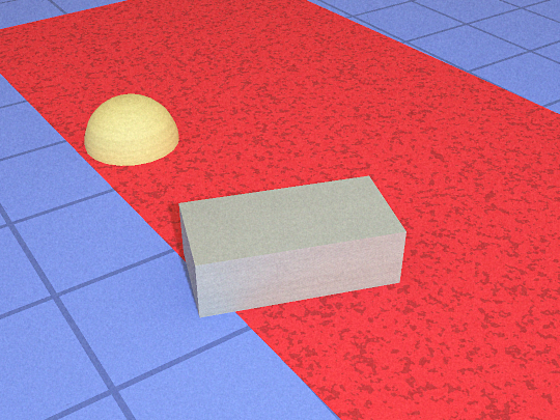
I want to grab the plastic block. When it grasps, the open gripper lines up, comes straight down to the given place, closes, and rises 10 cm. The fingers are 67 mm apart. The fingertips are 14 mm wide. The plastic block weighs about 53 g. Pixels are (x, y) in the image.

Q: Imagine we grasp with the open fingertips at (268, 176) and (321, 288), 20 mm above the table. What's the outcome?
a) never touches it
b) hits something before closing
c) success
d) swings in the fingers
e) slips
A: c
